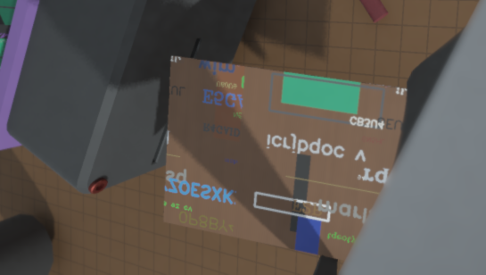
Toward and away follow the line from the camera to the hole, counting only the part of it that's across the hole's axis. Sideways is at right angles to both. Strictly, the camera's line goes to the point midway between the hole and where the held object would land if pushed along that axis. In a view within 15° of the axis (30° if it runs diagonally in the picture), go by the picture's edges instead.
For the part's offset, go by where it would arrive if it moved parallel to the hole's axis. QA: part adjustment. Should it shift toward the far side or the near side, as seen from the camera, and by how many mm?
Far side, 17.3 mm
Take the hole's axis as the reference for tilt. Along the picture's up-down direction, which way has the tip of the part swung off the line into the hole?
Downward
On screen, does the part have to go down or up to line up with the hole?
Up
